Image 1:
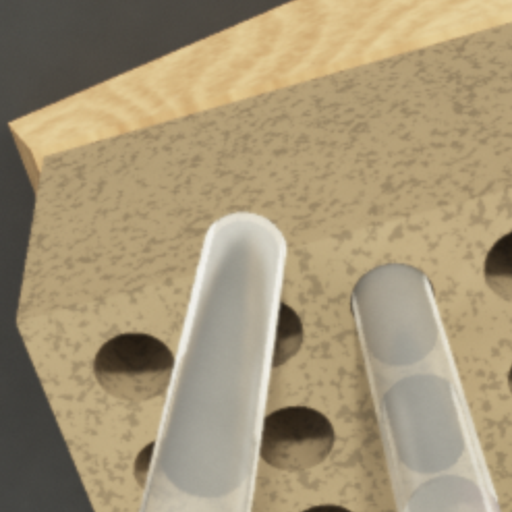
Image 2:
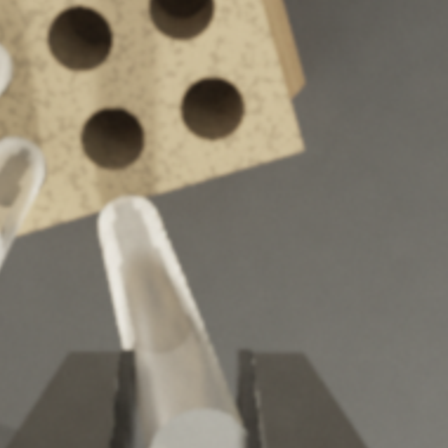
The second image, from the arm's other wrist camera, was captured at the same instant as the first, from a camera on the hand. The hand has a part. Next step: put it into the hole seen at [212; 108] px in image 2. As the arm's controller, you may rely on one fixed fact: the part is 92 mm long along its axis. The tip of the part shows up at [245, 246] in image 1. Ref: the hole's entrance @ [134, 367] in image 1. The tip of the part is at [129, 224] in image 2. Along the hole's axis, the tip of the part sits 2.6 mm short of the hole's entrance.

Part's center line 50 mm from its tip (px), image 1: [206, 454]
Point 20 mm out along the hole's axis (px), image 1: [132, 446]
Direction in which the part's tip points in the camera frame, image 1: [0.14, -0.52, 0.84]
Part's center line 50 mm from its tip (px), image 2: [158, 319]
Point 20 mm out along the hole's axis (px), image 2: [215, 130]
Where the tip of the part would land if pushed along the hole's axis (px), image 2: [129, 220]
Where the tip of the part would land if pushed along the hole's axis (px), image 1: [244, 237]
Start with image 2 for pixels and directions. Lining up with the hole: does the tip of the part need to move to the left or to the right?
Right
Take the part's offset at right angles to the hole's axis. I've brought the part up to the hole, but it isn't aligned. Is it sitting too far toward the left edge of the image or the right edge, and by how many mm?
The left edge, 16 mm
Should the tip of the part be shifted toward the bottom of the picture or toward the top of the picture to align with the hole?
Up
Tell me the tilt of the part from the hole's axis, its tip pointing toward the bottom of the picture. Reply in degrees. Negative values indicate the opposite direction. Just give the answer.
-0.2
